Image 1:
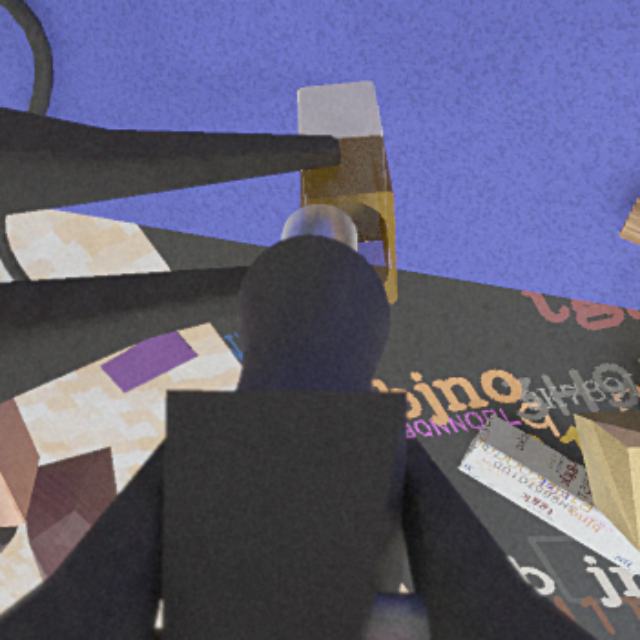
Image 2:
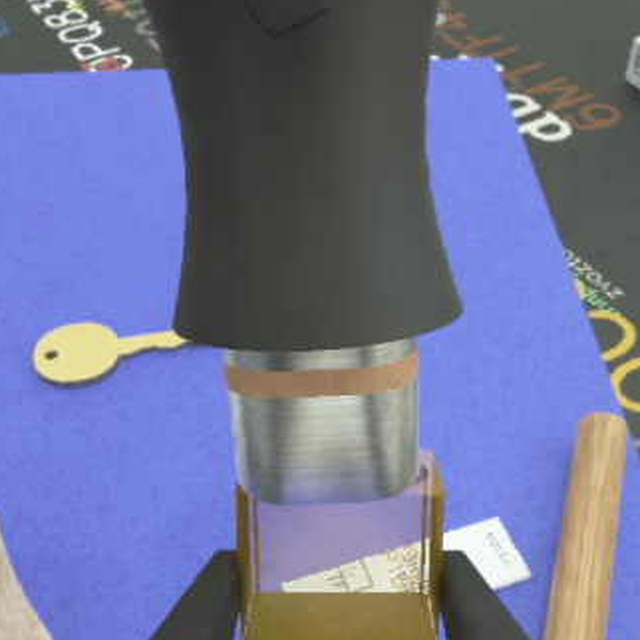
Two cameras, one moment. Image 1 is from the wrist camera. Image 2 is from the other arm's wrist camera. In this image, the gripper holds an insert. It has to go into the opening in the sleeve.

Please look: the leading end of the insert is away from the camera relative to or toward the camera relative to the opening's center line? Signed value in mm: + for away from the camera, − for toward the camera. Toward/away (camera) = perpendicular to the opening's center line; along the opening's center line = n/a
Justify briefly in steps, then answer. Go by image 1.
Image 1: leading end at [321, 254], opening at [350, 253]
Image 2: leading end at [329, 478], opening at [339, 471]
Let g be the gap along the axis, d the offset away from image 1's camera, and s the offset to the right in image 1
s ≈ -4.9 mm
In image 1 it looks -0.5 mm out along the axis: 0.58 g + 0.82 d + 0.02 s = -0.5
In image 2 it looks -0.8 mm out along the axis: 0.94 g + 0.35 s = -0.8
Solving: g = 1.0 mm, d = -1.2 mm
=> -1.2
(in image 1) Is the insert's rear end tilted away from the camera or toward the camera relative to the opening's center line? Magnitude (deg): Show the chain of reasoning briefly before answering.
If it were straight, the insert would be seen about 35° from end-on
It's seen about 32° from end-on
Its rear end leans 35 - 32 = 3° toward the camera, so its leading end points away from the camera
=> toward, 3°
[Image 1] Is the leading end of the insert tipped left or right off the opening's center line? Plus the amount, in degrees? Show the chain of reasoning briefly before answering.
Leading end at [321, 254]
50 mm back along its center line: [295, 472]
If it were straight, that would be at [334, 487]
The difference has a component of 36.3 px left
At about 8.16 px/mm, that's 36.3 / 8.16 = 4.4 mm
Its rear end leans asin(4.4 / 50) = 5° that way, so its leading end points right
=> right, 5°
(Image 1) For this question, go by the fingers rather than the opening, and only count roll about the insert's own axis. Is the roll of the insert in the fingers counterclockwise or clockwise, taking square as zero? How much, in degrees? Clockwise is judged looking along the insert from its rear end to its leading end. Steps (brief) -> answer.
Across its leading end, its midline runs from [286, 254] to [356, 253]
Square in the fingers, that would run from [286, 252] to [356, 256]
So it's rolled about 5° counterclockwise
=> counterclockwise, 5°
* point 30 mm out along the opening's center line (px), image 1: [362, 375]
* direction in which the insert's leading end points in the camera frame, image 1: [0.09, -0.62, 0.78]
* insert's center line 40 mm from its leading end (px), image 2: [300, 85]
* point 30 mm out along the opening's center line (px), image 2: [339, 199]
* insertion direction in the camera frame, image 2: [0.00, 0.94, 0.34]
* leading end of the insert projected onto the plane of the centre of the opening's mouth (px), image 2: [329, 487]
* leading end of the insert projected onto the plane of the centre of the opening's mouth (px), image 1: [321, 250]
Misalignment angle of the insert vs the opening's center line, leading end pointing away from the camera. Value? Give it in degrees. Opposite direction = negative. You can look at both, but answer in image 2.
5
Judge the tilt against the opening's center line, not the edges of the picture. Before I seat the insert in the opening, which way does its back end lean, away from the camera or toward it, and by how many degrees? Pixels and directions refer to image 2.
Toward the camera, by 5 degrees.
